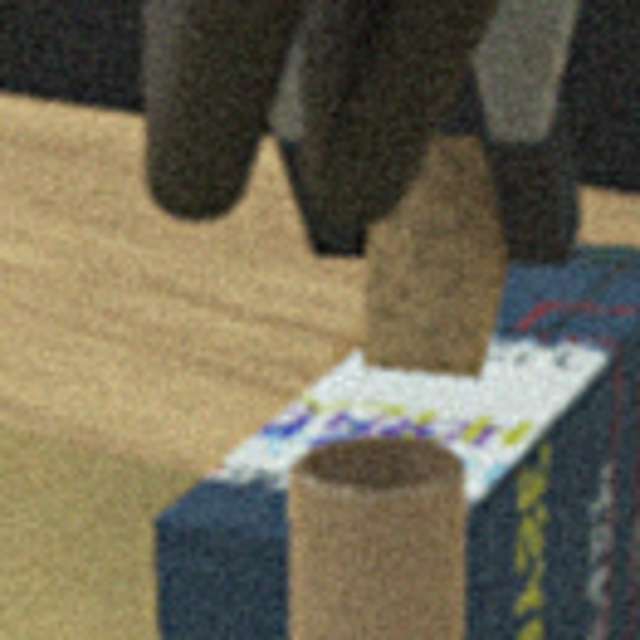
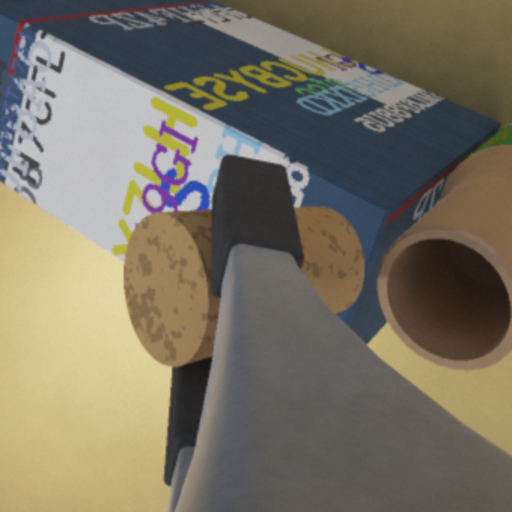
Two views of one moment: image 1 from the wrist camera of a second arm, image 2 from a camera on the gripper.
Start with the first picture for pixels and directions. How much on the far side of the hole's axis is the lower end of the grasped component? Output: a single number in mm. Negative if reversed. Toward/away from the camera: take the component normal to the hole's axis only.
14
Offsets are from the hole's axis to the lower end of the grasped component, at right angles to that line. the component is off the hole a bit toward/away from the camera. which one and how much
away, 14 mm
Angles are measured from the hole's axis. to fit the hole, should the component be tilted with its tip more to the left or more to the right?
right
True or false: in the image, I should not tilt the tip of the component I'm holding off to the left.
True
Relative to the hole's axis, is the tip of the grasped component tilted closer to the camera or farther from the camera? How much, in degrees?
Closer, 20°
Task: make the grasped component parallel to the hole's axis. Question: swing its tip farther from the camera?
Yes
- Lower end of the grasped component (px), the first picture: [420, 373]
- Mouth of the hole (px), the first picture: [376, 463]
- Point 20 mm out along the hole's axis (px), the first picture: [376, 285]
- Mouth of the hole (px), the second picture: [446, 299]
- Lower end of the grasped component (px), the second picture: [325, 259]
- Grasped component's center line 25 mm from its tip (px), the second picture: [166, 287]
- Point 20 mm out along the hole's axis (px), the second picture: [391, 369]
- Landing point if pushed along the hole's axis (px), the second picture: [341, 246]
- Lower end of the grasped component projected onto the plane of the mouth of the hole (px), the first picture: [420, 417]
